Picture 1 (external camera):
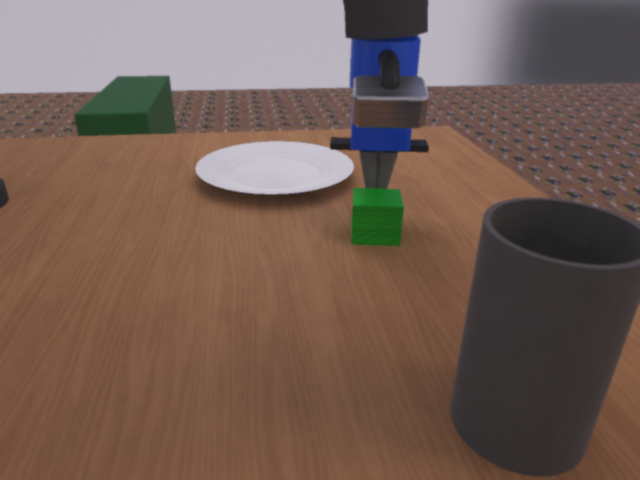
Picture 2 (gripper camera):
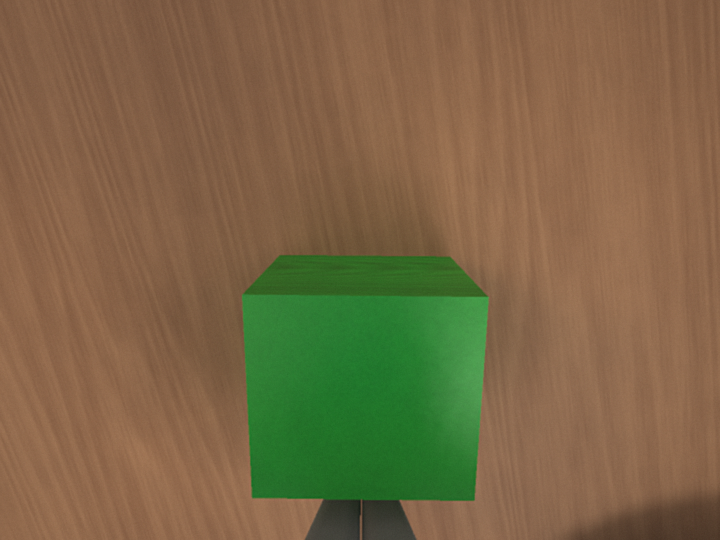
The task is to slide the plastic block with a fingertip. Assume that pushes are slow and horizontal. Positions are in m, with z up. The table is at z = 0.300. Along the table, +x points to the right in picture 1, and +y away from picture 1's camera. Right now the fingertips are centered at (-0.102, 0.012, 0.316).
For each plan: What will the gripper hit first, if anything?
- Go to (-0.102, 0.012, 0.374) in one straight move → Nothing
